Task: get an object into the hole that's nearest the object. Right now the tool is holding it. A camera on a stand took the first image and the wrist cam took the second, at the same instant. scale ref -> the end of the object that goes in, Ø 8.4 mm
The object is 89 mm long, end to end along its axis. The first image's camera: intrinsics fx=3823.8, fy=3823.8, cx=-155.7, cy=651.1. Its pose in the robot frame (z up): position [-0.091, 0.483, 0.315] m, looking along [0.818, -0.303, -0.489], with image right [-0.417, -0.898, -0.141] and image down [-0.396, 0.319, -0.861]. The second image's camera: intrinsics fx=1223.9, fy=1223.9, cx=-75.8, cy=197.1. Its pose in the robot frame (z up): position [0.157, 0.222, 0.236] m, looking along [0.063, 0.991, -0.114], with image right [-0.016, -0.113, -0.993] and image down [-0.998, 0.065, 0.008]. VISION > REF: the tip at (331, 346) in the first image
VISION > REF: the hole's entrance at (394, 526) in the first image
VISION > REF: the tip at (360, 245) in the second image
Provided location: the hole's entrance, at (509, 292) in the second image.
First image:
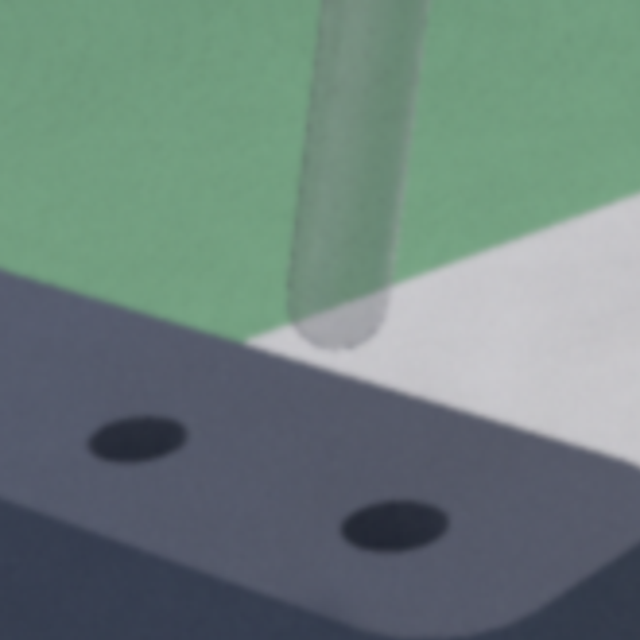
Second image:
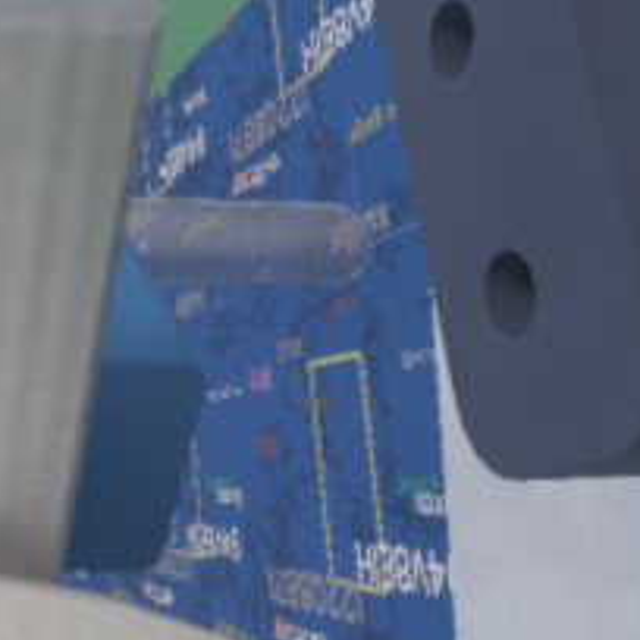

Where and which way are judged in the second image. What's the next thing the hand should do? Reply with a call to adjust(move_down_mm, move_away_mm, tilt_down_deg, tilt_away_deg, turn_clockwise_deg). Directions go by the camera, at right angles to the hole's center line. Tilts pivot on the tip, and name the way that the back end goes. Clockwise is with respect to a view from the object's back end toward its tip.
adjust(5.2, -1.6, 1, 14, 0)
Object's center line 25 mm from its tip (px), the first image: (369, 49)
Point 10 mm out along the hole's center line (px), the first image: (386, 419)
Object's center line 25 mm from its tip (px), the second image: (150, 241)
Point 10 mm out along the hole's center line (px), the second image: (417, 294)
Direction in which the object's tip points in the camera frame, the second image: [0.94, 0.03, 0.35]
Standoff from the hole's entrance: 15.2 mm
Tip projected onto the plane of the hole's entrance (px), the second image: (497, 243)
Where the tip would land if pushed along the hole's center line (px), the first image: (345, 509)
